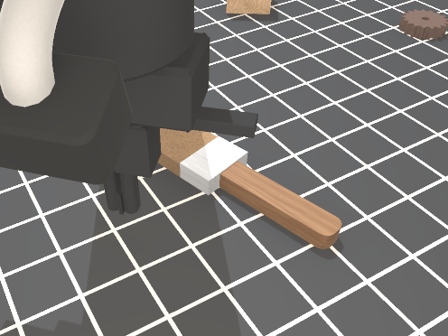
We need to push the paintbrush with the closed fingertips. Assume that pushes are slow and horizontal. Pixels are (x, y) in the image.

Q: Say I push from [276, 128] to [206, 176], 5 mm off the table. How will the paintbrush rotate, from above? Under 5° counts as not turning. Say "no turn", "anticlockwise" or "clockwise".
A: anticlockwise
